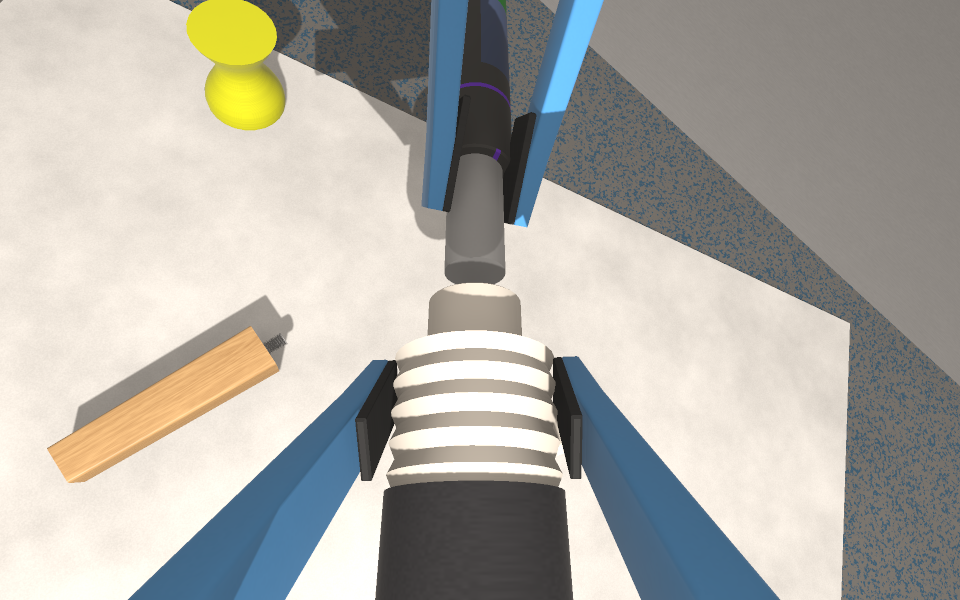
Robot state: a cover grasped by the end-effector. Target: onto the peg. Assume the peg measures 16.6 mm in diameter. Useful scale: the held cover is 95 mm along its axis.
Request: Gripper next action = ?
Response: It's lined up and straight, so slide it straight on.
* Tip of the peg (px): (474, 273)
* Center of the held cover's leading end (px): (474, 304)
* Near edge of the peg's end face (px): (474, 257)
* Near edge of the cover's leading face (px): (474, 281)
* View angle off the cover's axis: 63°
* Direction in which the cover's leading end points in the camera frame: [0.00, -0.89, 0.46]
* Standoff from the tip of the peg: 9.3 mm
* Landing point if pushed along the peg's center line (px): (474, 273)
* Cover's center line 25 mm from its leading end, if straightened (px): (474, 397)
